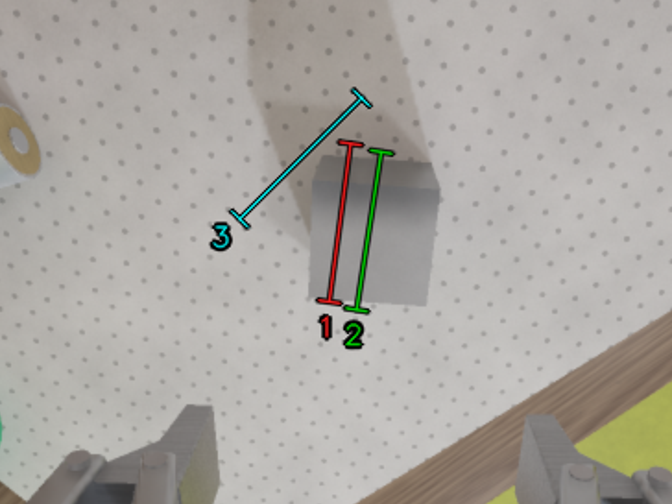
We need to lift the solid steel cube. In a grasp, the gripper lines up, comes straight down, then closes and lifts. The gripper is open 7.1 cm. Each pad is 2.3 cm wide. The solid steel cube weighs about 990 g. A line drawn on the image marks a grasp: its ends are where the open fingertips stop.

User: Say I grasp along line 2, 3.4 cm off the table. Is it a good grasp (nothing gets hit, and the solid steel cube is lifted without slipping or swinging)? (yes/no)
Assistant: yes
